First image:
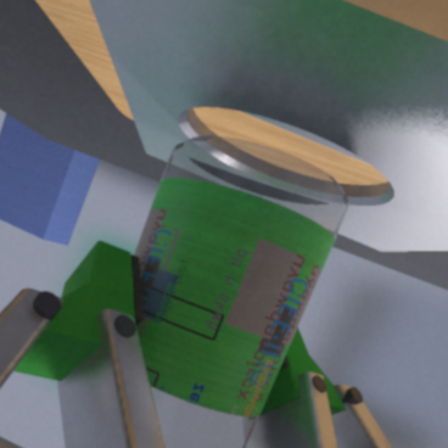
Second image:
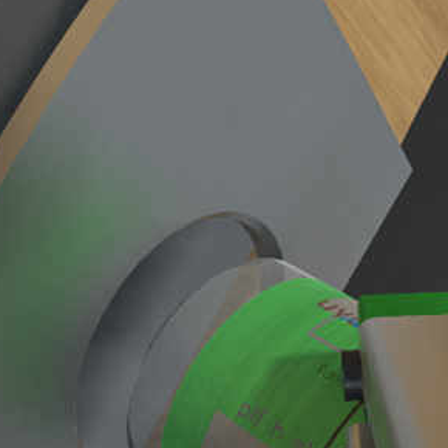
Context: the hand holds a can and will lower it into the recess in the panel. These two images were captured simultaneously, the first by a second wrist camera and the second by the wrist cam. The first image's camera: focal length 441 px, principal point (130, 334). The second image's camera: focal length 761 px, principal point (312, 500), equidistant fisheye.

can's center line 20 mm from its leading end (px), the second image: (309, 431)
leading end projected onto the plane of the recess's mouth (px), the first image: (267, 157)
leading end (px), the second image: (217, 370)

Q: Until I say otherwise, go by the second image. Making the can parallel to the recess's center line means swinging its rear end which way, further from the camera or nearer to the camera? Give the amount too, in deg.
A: further, 3°

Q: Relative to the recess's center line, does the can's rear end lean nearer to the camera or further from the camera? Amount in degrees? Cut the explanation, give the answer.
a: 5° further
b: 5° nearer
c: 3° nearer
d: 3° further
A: c

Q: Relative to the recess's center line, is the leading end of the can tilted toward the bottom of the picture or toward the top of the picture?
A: up
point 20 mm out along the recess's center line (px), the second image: (287, 412)
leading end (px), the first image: (259, 173)
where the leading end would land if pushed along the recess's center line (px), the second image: (200, 360)
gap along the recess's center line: 3.9 mm

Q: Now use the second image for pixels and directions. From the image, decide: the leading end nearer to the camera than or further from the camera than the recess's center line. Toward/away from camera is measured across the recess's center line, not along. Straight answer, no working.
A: further

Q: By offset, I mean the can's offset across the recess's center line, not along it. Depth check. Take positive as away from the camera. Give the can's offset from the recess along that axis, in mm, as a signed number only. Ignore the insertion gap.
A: +2.9
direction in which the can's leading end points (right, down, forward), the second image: [-0.75, -0.55, 0.37]
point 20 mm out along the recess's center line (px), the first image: (241, 244)
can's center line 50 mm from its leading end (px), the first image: (181, 371)
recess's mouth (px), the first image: (279, 161)
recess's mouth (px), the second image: (191, 357)

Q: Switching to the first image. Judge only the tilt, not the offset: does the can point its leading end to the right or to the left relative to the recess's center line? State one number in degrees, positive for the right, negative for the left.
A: -3
